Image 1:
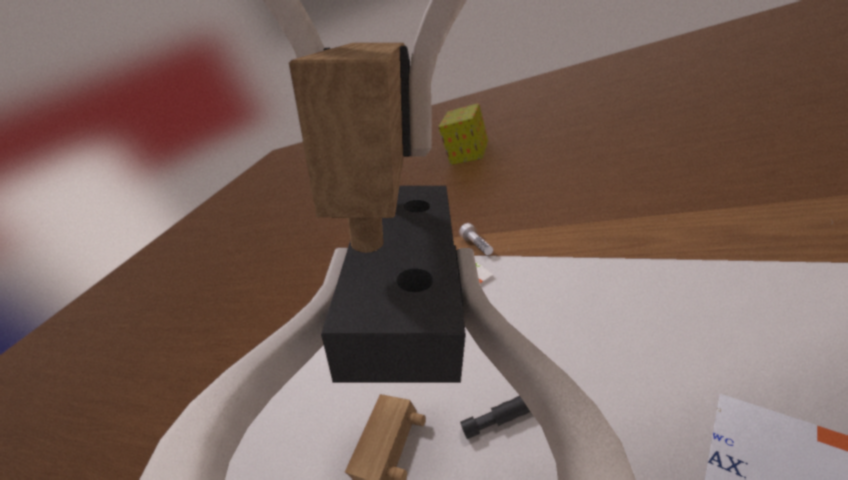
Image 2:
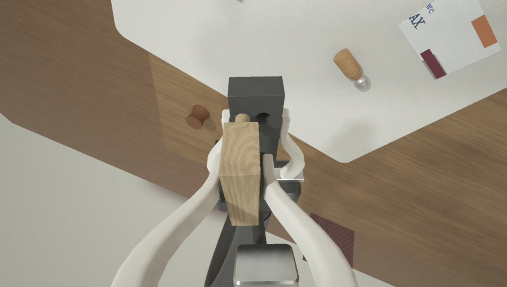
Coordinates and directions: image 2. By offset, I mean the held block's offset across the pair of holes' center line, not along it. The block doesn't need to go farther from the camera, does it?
Yes, it does.

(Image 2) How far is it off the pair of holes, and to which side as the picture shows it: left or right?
11 mm to the left

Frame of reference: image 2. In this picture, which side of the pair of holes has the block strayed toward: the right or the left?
It has strayed toward the left.

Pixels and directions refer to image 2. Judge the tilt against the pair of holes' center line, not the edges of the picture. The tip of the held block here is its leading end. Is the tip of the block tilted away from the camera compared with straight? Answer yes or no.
yes

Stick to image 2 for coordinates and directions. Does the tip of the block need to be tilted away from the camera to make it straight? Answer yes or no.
no
